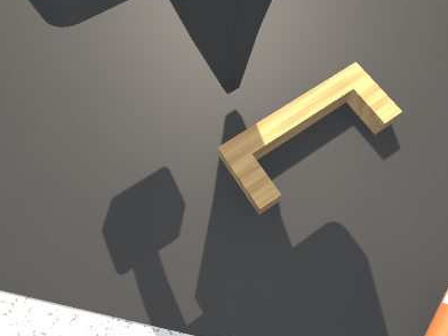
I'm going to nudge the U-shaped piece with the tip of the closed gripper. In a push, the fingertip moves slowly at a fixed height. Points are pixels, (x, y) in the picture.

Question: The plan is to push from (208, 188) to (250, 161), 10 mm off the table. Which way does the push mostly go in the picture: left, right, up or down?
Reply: right

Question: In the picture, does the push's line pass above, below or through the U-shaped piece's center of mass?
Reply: Through it

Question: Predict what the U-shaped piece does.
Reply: It slides along with almost no turn.
